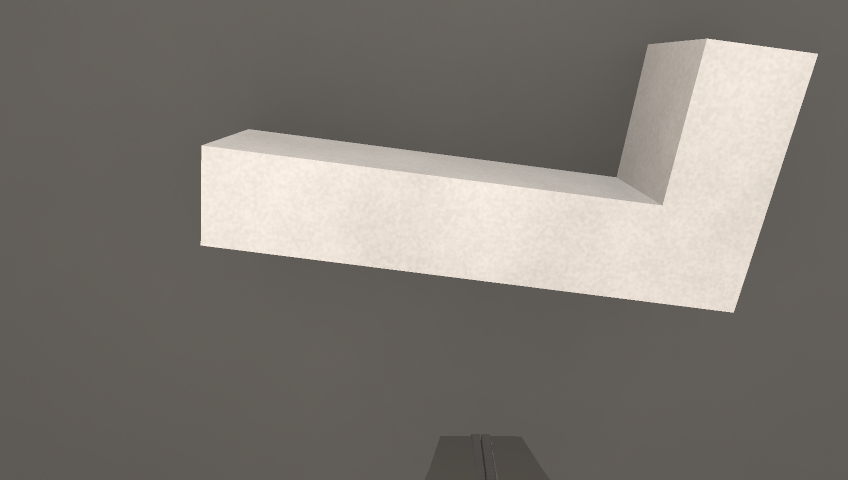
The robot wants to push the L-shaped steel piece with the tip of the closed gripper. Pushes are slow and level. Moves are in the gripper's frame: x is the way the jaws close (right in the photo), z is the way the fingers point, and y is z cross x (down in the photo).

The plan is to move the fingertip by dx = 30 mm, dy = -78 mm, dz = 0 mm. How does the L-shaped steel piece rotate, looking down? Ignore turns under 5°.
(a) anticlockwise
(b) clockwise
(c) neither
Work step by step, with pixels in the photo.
The push goes from (479, 462) to (654, 104).
In the photo, it goes mostly up.
The center of mass is at (521, 195). Projected to the push's height, it's at (527, 204).
The push's line passes right of the center of mass.
Pushing up, right of the center of mass, turns it counterclockwise.
Answer: a

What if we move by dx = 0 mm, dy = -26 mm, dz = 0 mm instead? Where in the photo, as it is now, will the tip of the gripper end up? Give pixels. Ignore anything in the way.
(482, 359)

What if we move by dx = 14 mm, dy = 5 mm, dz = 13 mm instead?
(530, 444)
